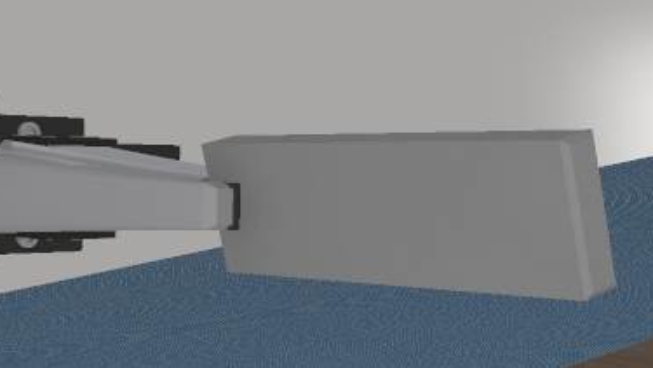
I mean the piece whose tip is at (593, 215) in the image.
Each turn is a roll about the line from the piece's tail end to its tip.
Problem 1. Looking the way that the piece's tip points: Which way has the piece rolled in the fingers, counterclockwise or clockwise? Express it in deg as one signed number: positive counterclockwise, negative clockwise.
-13.8
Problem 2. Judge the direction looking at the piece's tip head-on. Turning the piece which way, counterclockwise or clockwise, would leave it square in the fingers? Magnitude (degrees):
13.8 degrees clockwise
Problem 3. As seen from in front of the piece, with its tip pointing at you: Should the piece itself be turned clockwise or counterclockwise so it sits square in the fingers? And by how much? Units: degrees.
13.8 degrees clockwise
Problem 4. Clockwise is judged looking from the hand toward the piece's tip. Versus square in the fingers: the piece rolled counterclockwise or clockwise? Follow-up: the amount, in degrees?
13.8 degrees clockwise
